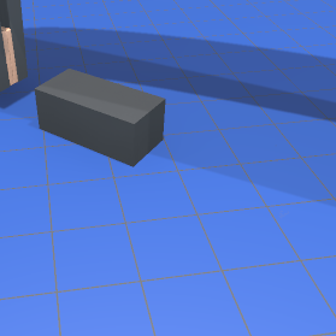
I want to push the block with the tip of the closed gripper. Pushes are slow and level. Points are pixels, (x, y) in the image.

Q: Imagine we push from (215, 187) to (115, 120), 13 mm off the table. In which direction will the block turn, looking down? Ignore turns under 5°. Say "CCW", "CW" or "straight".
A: straight
